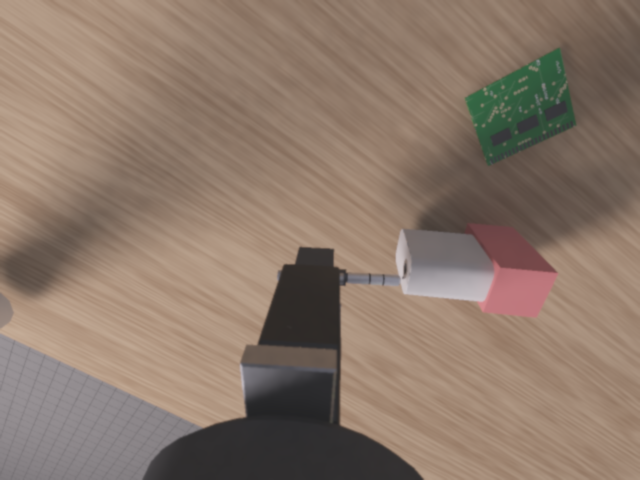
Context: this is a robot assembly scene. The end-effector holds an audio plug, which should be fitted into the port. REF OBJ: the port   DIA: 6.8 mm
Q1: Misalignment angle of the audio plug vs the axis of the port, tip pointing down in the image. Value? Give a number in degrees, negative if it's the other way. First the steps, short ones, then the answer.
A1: Tip at (399, 280)
20 mm back along its center line: (363, 278)
If it were straight, that would be at (363, 276)
The difference has a component of 1.6 px down in the image
At about 1.81 px/mm, that's 1.6 / 1.81 = 0.9 mm
Its tail end leans asin(0.9 / 20) = 3° that way, so its tip points up in the image
=> -3
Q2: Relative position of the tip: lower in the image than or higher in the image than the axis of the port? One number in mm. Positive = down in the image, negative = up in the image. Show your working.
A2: Tip at (399, 280), port at (405, 268)
Gap along the axis ≈ 3.3 mm
Pushed straight in, it lands at (406, 281)
Its miss has a component of 12.1 px down in the image
Scale that way ≈ 1.79 px/mm
Offset = 12.1 / 1.79 = 6.8 mm
=> 6.8
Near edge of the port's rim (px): (406, 268)
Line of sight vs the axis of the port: 78°
